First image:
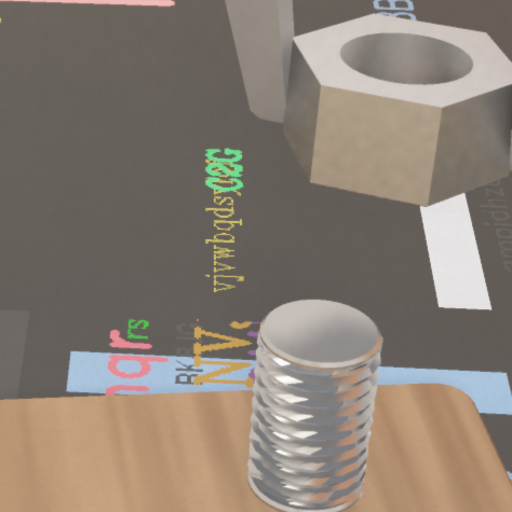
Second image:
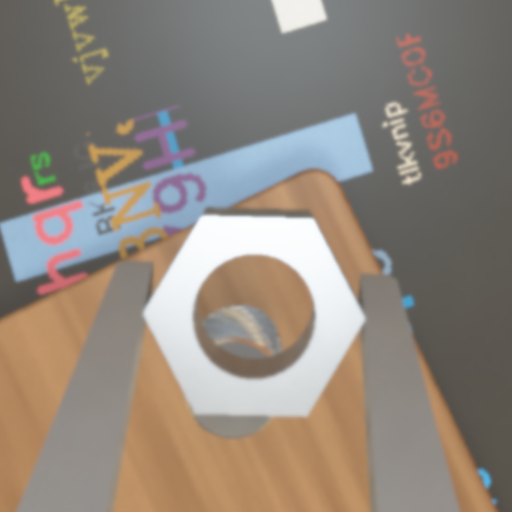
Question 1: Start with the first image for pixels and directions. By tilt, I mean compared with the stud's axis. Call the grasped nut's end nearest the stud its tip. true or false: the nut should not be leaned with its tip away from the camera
false
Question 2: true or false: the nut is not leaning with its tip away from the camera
true
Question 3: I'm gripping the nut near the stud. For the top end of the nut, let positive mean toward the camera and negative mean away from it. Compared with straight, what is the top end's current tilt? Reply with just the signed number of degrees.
-3
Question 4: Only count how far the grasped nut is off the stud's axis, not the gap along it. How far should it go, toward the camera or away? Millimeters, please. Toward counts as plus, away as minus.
+16 mm
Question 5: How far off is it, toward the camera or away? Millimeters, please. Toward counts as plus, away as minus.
-16 mm
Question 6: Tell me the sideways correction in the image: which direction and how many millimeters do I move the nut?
Left, 7 mm
